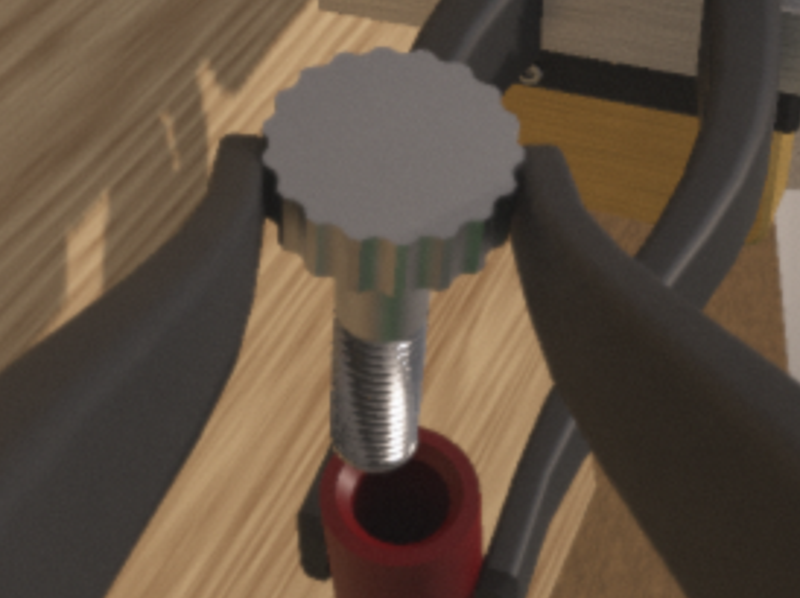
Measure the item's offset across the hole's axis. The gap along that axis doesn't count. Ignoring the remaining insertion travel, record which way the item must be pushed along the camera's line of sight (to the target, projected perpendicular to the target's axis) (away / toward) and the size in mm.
Toward, 2.5 mm
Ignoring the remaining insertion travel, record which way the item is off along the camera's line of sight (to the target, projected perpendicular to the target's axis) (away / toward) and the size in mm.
Away, 2.5 mm
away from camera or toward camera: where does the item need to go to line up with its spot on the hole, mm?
toward camera, 2.5 mm
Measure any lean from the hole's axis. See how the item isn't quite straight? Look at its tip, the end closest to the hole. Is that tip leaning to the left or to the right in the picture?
Left
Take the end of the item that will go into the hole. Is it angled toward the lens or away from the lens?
Away from the lens
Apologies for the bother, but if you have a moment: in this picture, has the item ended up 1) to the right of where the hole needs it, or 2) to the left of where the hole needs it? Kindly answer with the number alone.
2
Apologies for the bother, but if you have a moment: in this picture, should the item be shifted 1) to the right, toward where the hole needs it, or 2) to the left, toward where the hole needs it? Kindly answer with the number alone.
1
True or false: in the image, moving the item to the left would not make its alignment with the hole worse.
False
